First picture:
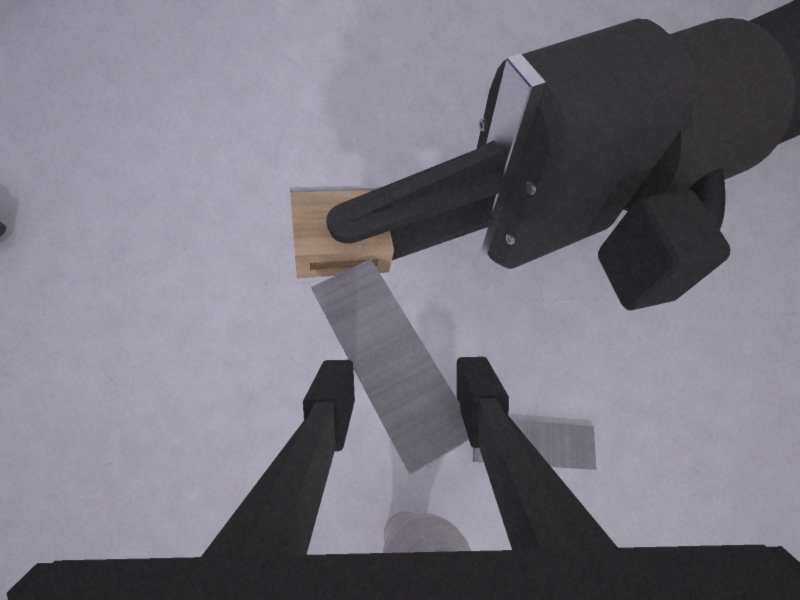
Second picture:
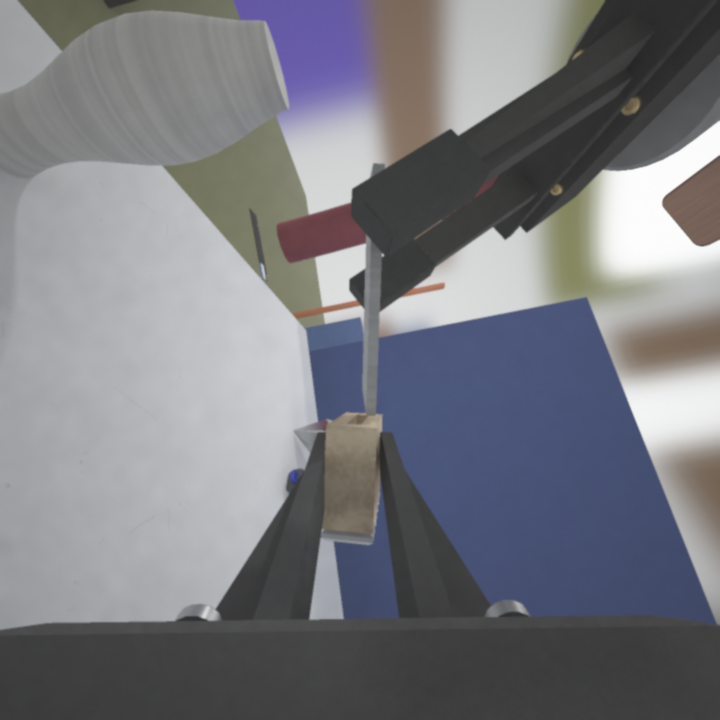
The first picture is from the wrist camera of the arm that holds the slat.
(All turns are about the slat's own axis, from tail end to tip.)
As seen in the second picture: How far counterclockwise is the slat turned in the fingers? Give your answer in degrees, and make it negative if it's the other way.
0
